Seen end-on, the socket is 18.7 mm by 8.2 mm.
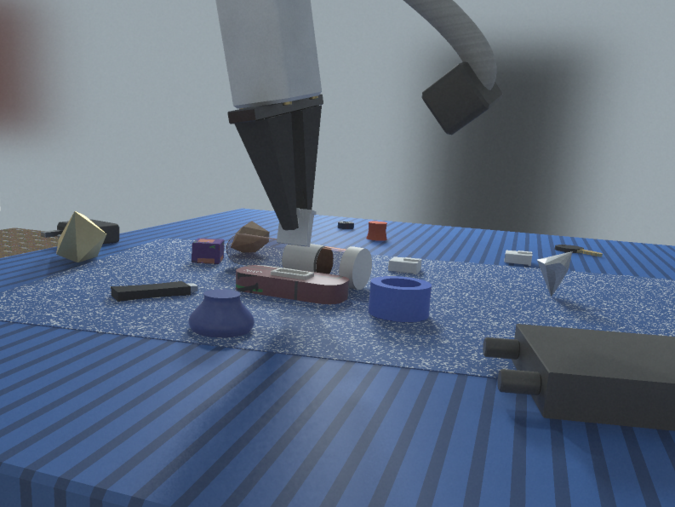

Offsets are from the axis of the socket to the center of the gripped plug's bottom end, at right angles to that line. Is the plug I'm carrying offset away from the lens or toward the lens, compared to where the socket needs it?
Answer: It's offset toward the lens.

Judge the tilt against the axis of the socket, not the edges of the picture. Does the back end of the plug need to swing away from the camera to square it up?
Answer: No

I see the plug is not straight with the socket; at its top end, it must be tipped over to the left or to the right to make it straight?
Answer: It must be tipped to the left.
